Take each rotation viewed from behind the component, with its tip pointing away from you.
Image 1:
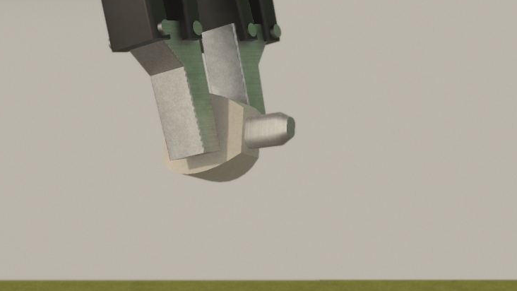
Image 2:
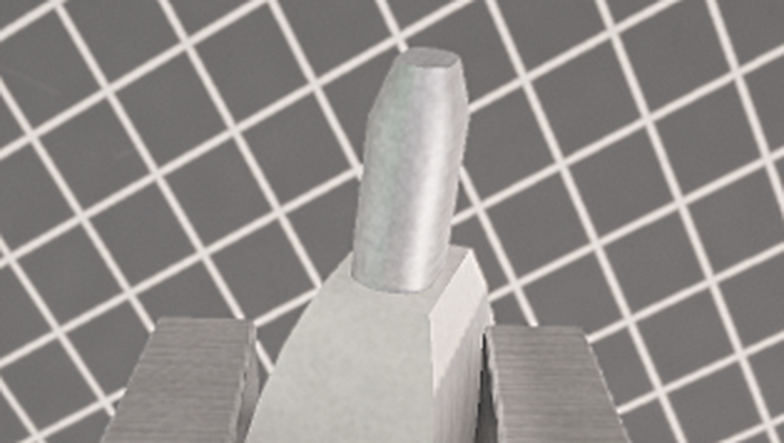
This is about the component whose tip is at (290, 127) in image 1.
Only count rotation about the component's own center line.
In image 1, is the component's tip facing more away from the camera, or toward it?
Toward
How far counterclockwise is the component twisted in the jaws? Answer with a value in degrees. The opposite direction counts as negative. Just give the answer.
16
